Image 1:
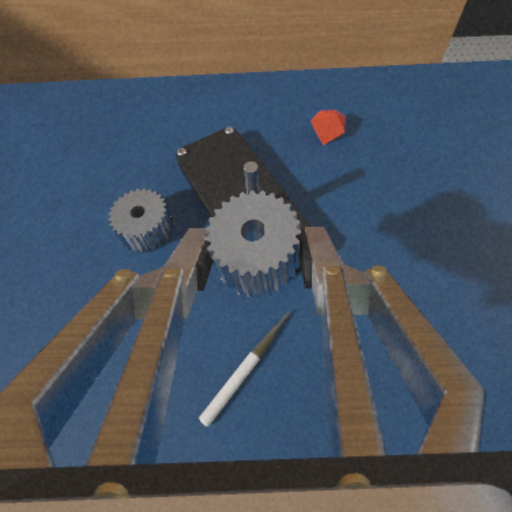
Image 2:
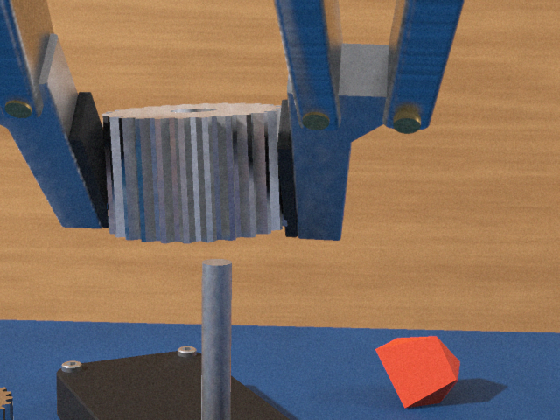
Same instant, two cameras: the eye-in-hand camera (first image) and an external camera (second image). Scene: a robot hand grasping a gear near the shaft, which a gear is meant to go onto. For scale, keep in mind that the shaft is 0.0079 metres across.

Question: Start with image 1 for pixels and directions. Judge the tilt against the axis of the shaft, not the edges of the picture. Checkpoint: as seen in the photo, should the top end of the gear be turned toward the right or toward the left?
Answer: right

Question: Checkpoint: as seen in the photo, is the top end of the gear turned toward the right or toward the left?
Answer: left

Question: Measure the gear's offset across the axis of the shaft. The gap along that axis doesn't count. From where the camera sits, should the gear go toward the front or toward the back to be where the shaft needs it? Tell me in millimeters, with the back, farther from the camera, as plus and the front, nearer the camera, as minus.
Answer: +64.8 mm

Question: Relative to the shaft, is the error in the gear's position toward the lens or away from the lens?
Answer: Toward the lens

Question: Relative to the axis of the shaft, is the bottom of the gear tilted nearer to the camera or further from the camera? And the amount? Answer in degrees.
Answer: nearer, 1 deg

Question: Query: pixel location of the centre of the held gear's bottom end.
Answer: (258, 255)

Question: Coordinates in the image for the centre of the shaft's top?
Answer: (250, 167)

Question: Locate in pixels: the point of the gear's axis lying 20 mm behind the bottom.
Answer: (253, 234)

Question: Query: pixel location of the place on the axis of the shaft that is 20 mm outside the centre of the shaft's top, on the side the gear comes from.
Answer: (248, 144)

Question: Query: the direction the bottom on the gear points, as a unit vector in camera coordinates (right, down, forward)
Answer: [0.03, 0.60, 0.80]

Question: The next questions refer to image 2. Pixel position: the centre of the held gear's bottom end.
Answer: (199, 225)

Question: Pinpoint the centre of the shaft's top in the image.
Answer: (217, 262)

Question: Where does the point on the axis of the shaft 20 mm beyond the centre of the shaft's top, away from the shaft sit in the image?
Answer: (217, 187)

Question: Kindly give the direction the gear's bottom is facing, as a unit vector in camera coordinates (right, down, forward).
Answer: [0.03, 0.98, 0.17]

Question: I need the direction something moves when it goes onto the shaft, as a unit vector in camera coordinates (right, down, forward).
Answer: [-0.02, 0.98, 0.18]

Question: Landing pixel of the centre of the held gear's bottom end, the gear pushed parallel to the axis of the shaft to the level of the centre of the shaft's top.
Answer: (198, 333)

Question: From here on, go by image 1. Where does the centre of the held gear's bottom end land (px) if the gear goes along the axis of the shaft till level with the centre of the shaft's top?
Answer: (260, 275)
